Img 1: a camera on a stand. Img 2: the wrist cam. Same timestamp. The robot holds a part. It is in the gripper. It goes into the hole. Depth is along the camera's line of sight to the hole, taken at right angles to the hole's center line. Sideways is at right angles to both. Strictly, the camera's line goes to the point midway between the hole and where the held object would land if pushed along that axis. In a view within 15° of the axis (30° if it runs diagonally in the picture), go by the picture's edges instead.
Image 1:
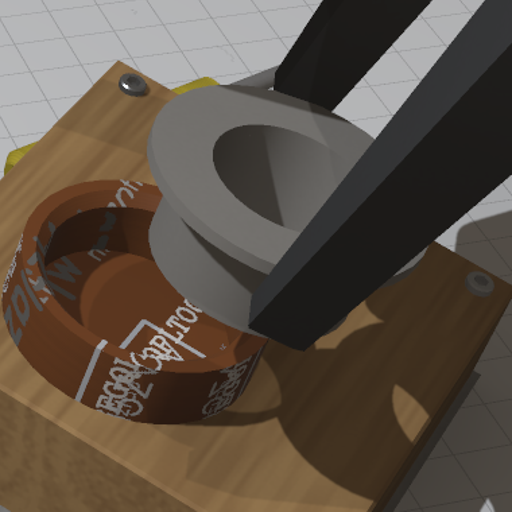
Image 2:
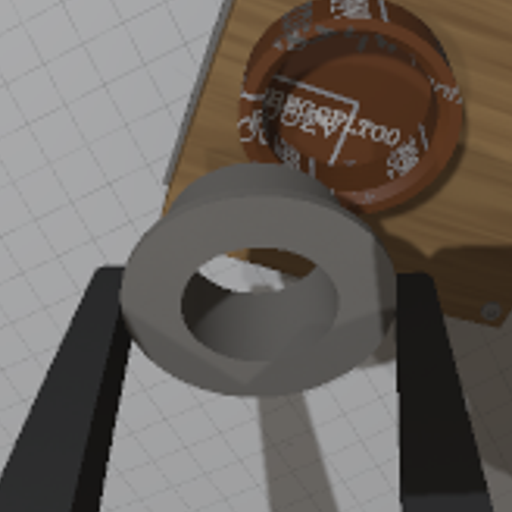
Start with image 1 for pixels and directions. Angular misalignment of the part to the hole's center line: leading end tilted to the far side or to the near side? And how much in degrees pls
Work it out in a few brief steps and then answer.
If it were straight, the part would be seen about 50° from end-on
It's seen about 55° from end-on
Its tail end leans 55 - 50 = 5° to the far side, so its leading end points to the near side
Final answer: 5 deg to the near side

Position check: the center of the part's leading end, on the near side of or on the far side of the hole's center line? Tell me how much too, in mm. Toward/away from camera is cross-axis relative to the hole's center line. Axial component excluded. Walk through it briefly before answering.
Image 1: leading end at (250, 265), hole at (150, 272)
Image 2: leading end at (256, 240), hole at (350, 122)
Let g be the gap along the axis, d the offset away from image 1's camera, and s the offset to the right in image 1
s ≈ 13.2 mm
In image 1 it looks 6.7 mm out along the axis: 0.76 g + 0.66 d - 0.01 s = 6.7
In image 2 it looks -17.7 mm across the axis (right is positive): 0.96 d - 0.27 s = -17.7
Solving: g = 21.8 mm, d = -14.7 mm
Final answer: 14.7 mm to the near side

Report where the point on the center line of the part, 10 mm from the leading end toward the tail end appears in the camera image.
(275, 213)

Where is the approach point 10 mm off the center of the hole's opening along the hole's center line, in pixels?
(169, 227)

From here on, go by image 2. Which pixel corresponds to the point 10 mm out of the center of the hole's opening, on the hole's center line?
(353, 150)

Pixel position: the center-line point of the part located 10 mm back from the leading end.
(258, 279)

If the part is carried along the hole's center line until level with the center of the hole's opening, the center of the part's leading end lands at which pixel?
(261, 171)

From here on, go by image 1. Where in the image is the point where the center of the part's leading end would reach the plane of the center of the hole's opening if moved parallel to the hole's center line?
(205, 366)
